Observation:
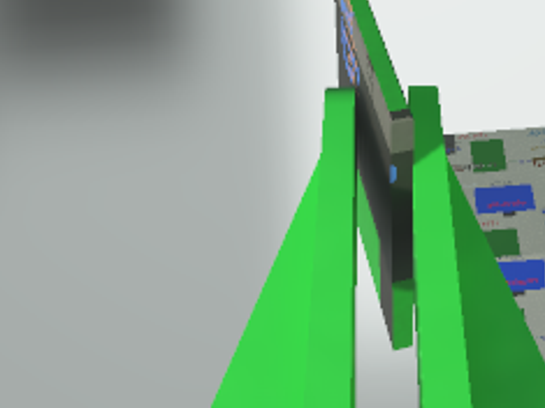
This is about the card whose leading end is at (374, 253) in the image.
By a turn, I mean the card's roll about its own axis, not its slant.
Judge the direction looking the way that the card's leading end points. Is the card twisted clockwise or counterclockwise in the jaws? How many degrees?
Counterclockwise, 13.5°
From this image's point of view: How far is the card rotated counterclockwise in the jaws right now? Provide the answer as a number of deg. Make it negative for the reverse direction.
+13.5
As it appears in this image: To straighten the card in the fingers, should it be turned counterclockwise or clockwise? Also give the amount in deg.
Clockwise, 13.5°
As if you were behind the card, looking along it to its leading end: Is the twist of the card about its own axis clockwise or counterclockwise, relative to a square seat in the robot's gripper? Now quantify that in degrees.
Counterclockwise, 13.5°
